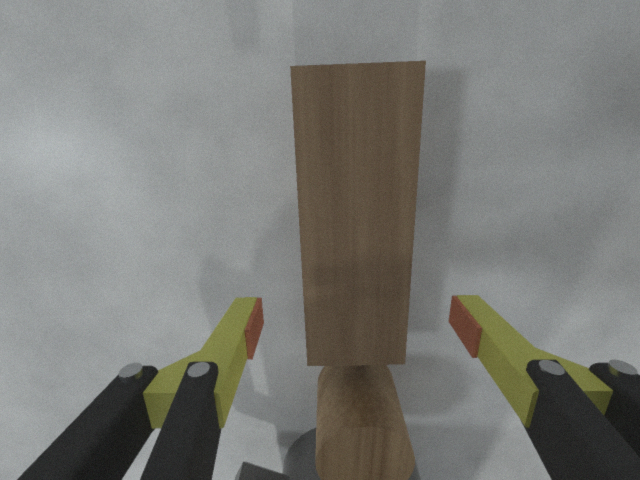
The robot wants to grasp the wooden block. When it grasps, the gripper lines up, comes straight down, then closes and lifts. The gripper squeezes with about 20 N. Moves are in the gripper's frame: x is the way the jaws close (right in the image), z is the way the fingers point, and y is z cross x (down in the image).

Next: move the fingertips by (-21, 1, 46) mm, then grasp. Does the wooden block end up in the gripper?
No

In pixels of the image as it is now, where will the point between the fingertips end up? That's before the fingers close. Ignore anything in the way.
(302, 260)

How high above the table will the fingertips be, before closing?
5 mm
